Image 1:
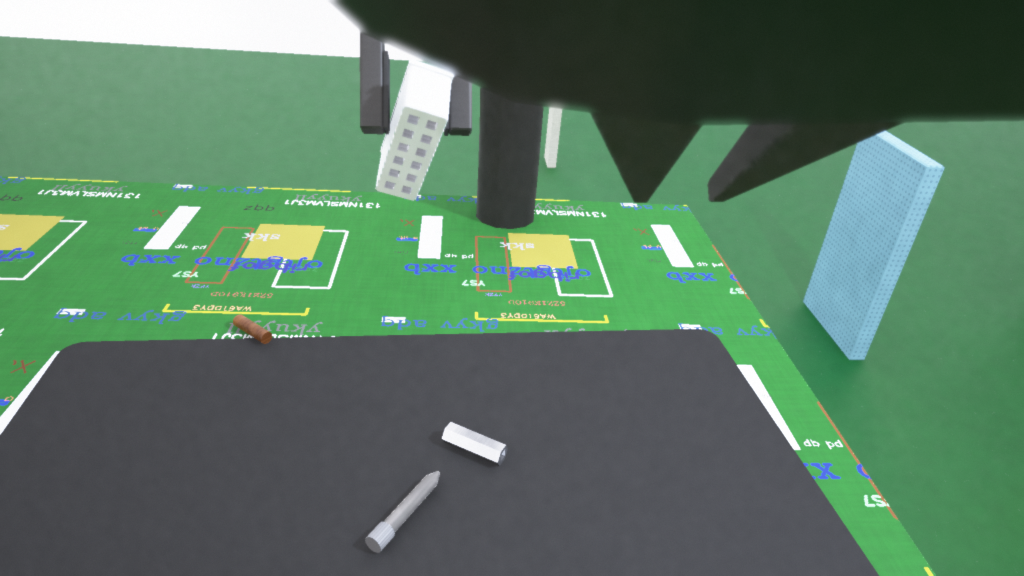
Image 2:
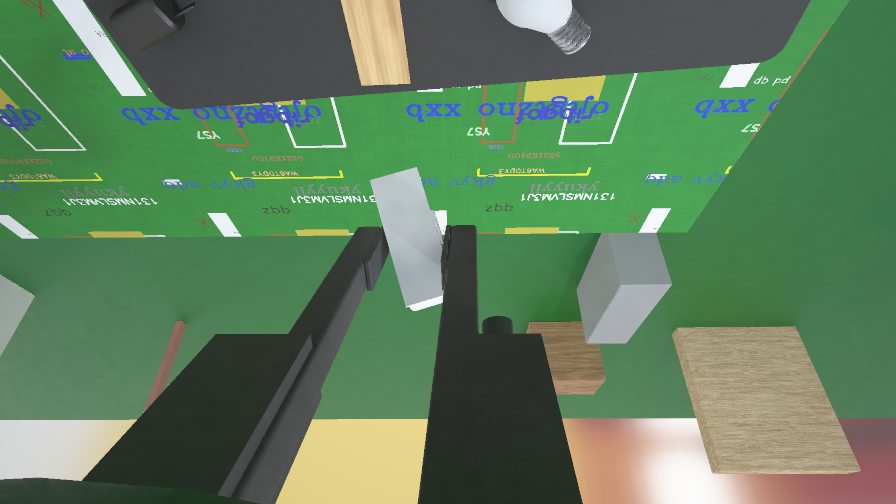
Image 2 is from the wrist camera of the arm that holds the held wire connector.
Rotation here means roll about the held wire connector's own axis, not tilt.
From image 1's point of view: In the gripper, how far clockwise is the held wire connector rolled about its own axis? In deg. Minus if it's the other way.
17
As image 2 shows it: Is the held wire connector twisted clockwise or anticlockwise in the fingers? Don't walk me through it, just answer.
anticlockwise
